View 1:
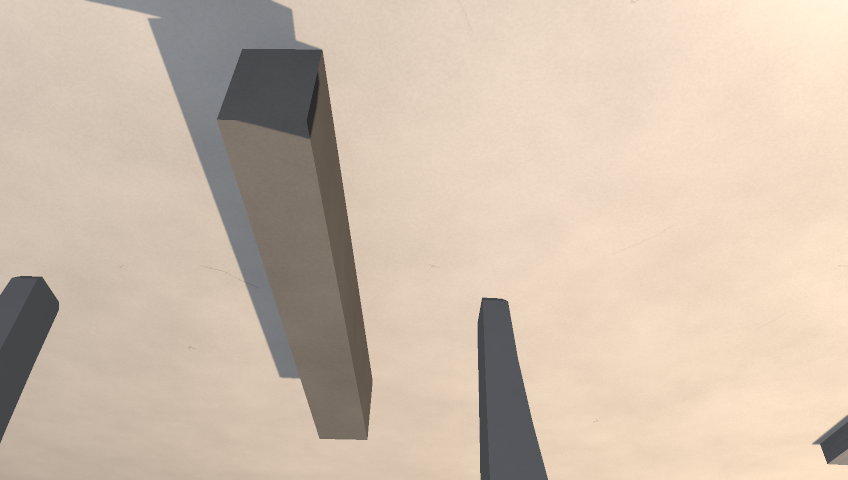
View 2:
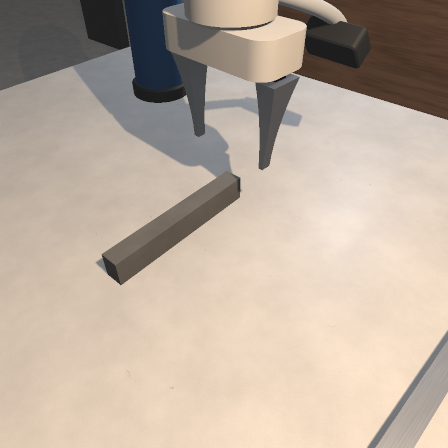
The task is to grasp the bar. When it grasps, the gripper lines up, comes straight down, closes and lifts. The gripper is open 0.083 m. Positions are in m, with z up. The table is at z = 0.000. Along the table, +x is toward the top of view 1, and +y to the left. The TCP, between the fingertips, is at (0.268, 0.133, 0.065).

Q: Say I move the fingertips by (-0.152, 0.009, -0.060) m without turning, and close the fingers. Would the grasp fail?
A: No
